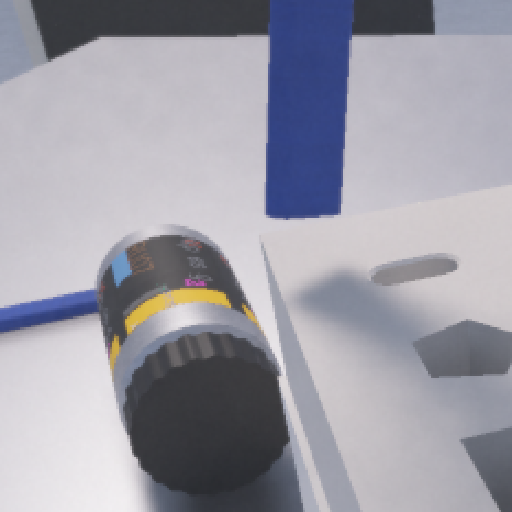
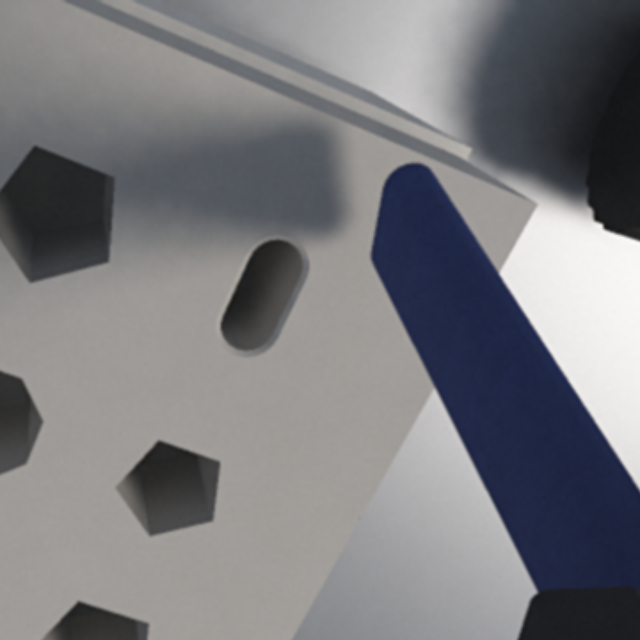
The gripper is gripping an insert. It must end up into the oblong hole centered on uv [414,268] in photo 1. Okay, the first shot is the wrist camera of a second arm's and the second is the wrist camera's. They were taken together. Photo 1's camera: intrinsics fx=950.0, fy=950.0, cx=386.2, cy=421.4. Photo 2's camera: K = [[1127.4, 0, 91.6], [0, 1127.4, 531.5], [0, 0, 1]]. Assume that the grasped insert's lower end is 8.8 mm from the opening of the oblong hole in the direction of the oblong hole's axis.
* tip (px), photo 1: (303, 213)
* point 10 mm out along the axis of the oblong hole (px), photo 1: (409, 205)
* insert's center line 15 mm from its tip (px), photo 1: (307, 107)
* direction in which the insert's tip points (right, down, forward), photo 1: [-0.08, 0.91, 0.41]
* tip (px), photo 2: (402, 219)
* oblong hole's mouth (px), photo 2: (262, 298)
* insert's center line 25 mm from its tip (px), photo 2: (484, 363)
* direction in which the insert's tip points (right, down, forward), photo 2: [-0.08, -0.69, 0.72]
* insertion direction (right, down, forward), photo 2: [-0.02, -0.48, 0.88]
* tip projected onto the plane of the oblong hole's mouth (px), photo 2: (380, 200)
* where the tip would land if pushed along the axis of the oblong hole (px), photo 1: (311, 267)

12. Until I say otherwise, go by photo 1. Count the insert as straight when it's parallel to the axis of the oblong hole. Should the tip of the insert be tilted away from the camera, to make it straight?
Yes

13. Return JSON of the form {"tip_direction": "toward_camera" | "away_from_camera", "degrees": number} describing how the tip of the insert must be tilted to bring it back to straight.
{"tip_direction": "away_from_camera", "degrees": 11}

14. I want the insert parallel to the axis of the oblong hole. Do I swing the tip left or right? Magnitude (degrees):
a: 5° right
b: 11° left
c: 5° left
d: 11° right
d

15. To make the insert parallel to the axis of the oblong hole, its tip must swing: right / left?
right

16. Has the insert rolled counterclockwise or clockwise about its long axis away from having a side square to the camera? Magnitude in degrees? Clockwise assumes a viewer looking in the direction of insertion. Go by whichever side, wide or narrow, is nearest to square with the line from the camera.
33° counterclockwise

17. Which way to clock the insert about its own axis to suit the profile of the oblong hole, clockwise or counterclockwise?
clockwise

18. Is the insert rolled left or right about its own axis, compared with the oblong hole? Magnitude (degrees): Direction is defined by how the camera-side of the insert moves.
23° right

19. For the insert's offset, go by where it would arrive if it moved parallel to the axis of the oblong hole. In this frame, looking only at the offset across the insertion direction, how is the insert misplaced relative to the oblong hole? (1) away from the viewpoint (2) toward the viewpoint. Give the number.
1

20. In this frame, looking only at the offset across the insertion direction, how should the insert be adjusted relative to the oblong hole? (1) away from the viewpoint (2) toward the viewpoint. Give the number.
2
